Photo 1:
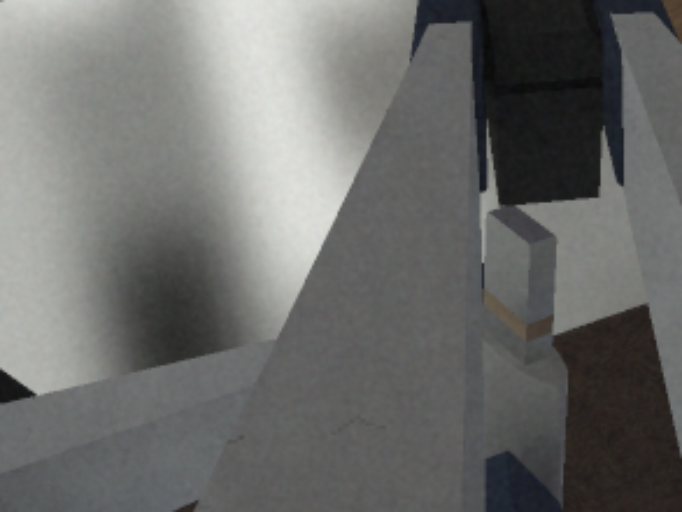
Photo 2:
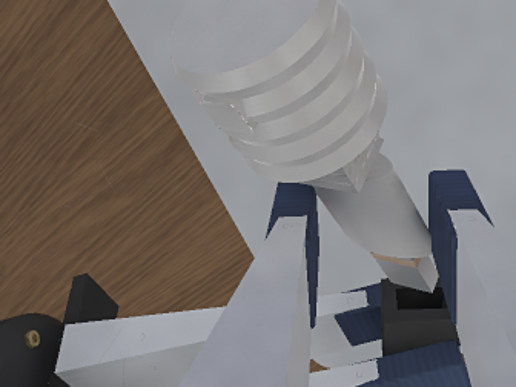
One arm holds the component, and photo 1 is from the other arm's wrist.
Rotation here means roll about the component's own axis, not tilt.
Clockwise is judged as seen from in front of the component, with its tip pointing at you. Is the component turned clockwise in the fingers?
no
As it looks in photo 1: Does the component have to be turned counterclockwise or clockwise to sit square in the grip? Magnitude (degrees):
clockwise, 27°
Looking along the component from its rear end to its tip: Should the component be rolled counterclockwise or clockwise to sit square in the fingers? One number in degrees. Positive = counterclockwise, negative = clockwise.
27
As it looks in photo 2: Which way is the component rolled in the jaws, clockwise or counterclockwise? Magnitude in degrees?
clockwise, 27°
